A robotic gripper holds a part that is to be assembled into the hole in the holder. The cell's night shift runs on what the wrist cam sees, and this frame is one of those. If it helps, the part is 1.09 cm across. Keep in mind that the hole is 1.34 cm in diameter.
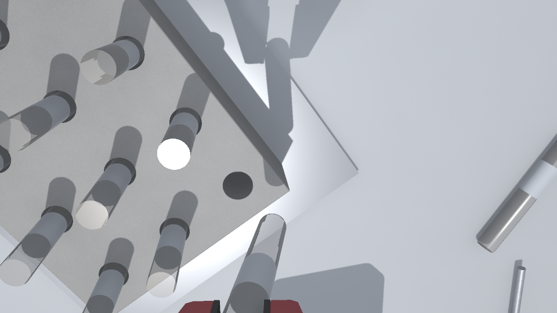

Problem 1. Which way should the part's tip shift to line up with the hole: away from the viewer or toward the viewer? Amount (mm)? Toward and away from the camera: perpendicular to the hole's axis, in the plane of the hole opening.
toward, 6.9 mm
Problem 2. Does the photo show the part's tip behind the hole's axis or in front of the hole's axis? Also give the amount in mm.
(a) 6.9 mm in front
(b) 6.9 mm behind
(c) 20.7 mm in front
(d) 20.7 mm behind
b
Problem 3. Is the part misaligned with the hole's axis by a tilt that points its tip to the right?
yes
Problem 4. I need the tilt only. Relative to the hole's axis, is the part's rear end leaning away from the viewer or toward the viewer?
toward
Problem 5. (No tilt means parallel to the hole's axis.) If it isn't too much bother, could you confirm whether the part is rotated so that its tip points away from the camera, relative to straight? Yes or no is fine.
Yes
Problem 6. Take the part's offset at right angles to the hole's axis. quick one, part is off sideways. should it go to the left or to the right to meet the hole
to the left
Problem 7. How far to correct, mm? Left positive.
12.5 mm
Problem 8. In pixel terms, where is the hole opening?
[237, 185]
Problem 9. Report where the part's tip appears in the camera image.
[272, 225]
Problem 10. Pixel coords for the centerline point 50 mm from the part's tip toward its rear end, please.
[253, 286]
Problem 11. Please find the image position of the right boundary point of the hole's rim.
[253, 184]
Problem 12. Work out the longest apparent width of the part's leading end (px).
25 px
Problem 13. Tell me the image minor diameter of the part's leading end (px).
23 px
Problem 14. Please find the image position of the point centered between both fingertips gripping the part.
[242, 306]
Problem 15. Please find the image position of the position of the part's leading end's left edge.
[260, 226]
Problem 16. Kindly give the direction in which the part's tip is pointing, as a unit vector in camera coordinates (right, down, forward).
[0.10, -0.20, 0.97]
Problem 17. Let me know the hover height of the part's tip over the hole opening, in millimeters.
29.0 mm
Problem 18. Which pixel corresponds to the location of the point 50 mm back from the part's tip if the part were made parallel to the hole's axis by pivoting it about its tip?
[286, 303]
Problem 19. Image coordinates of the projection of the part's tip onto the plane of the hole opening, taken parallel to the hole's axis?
[267, 196]
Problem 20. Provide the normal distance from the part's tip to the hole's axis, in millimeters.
14.3 mm
